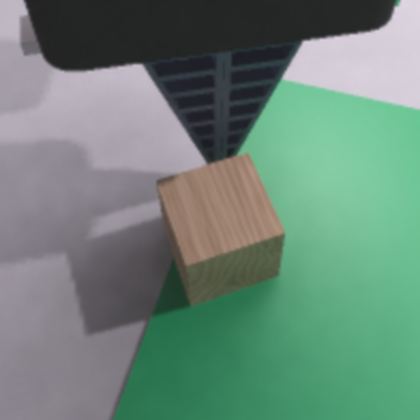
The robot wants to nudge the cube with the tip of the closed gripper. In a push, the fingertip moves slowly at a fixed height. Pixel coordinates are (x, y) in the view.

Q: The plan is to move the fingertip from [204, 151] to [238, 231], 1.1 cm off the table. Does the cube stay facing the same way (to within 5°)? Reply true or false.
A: false
